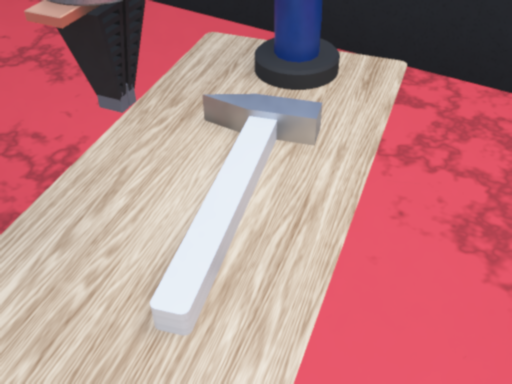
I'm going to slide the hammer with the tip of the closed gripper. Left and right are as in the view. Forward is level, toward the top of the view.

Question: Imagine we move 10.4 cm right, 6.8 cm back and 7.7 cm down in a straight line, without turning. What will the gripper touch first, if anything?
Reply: Nothing
